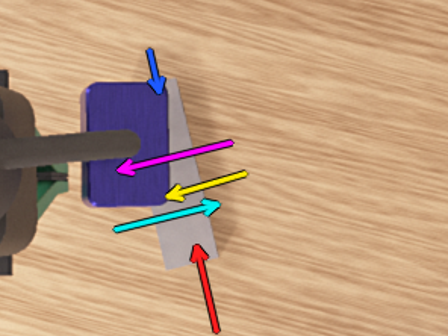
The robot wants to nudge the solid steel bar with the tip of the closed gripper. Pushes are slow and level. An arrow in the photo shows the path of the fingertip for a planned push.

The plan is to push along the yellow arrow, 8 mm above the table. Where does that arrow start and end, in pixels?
From (245, 173) to (168, 196)

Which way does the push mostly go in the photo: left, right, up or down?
left

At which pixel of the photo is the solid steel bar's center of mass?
(171, 173)

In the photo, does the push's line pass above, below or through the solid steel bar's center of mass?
Below it

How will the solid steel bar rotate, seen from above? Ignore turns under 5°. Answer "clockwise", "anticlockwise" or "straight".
clockwise
